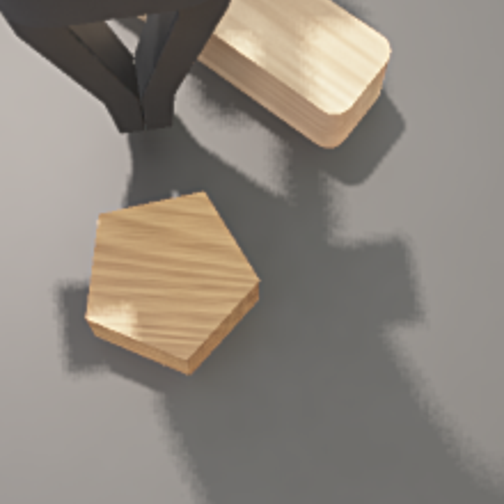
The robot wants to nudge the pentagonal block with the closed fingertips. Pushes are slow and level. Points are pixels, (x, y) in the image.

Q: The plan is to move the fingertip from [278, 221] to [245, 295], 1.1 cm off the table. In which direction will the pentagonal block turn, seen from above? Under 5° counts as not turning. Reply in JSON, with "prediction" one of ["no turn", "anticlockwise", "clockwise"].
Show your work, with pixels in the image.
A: In the image, it goes mostly down.
The center of mass is at [169, 282].
The push's line passes right of the center of mass.
Pushing down, right of the center of mass, turns it clockwise.
Answer: {"prediction": "clockwise"}
